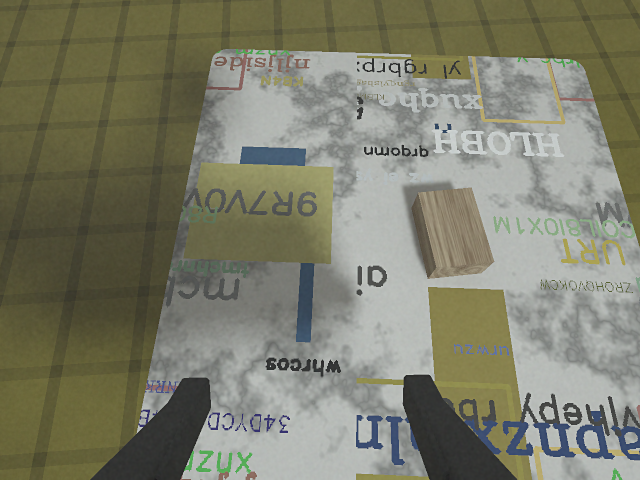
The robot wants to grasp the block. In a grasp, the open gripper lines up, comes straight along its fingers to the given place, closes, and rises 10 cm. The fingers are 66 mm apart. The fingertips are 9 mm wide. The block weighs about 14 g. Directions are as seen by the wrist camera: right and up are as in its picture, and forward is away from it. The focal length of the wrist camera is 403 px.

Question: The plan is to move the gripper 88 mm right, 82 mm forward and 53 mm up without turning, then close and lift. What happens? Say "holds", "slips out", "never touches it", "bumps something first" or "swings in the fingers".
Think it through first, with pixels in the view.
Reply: Open fingertips: [412, 238] and [532, 237]
Their height above the table: 9 mm
Way in: clear.
The fingers overlap it by 14 mm from their tips.
Width at the pads: 30 mm
Once gripped, the pads press on it about 5° from head-on.
Weight: about 14 g
Center of mass: [449, 232]
The pads can hold that.
Answer: holds
